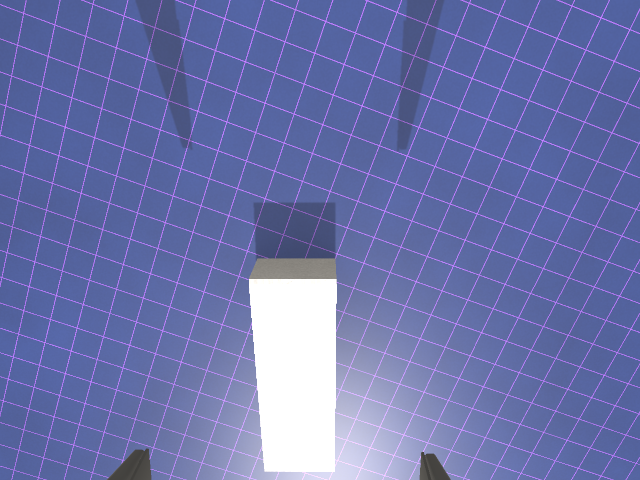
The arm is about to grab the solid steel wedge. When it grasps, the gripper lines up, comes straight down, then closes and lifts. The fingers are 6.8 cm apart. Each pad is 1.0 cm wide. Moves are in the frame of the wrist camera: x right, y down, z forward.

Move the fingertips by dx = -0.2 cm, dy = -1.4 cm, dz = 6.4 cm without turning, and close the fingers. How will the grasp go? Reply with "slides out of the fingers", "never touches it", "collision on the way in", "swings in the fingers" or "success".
success
